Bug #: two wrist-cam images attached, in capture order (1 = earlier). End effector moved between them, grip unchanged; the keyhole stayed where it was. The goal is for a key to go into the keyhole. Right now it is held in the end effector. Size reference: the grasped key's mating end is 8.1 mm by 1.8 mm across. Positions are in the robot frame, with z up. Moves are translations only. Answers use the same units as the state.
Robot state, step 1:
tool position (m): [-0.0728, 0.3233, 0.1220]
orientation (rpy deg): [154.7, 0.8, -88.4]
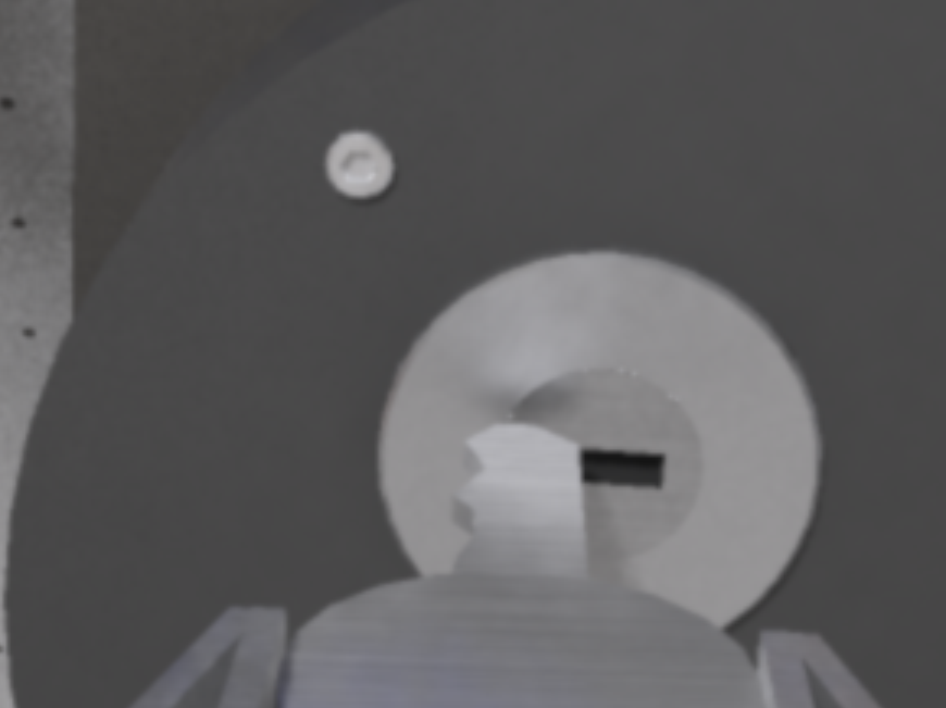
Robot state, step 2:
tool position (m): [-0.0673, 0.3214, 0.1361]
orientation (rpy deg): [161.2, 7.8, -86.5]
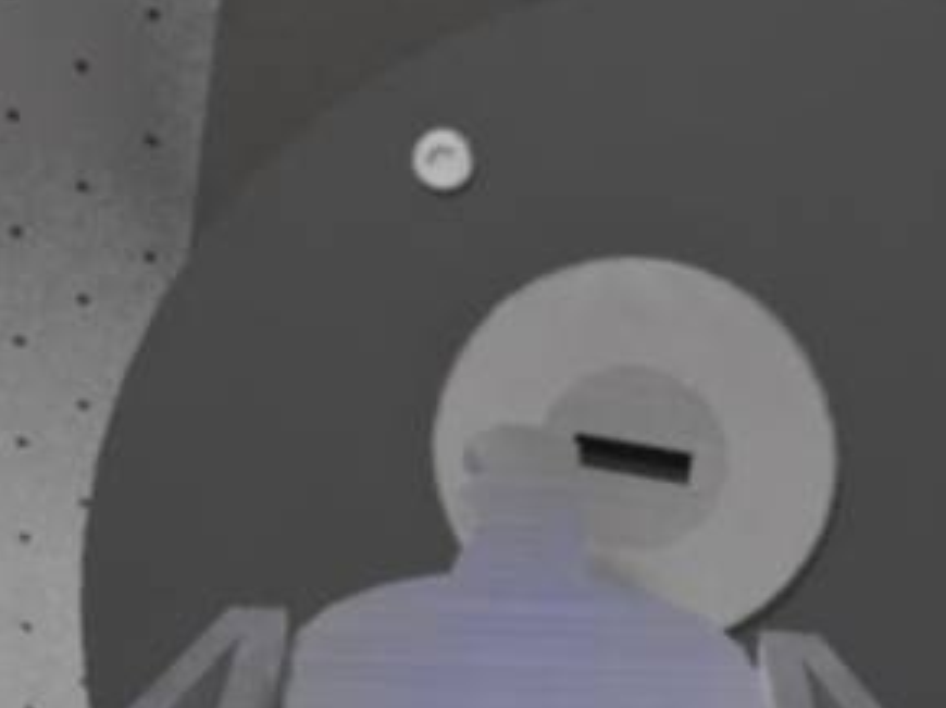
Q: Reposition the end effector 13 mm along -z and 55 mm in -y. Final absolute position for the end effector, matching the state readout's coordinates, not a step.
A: [-0.0673, 0.2664, 0.1231]
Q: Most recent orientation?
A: [161.2, 7.8, -86.5]
